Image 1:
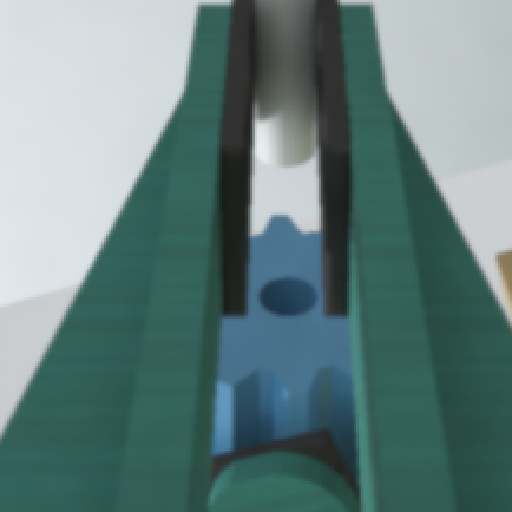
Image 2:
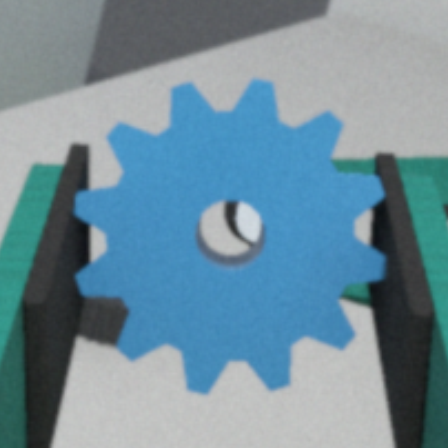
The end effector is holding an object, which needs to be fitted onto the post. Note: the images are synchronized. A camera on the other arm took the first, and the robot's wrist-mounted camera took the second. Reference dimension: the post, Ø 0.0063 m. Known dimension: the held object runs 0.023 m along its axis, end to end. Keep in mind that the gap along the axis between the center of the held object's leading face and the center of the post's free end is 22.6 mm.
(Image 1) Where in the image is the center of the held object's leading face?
(288, 296)
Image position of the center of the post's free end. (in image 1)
(285, 149)
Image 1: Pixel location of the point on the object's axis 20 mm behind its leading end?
(287, 430)
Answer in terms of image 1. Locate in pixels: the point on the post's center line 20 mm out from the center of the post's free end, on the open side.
(285, 300)
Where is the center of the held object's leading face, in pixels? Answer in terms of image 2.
(230, 225)
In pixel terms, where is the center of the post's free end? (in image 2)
(260, 218)
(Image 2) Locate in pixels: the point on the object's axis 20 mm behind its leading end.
(230, 234)
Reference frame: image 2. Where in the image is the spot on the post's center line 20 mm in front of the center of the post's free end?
(262, 225)
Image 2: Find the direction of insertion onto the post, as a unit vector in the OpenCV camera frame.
[0.01, 0.05, 1.00]
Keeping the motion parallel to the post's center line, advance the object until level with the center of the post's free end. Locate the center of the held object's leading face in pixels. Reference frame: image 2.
(232, 217)
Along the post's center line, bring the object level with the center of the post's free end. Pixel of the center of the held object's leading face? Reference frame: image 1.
(288, 130)
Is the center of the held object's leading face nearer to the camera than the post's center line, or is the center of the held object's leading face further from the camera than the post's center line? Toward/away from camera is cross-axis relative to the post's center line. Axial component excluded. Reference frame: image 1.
further
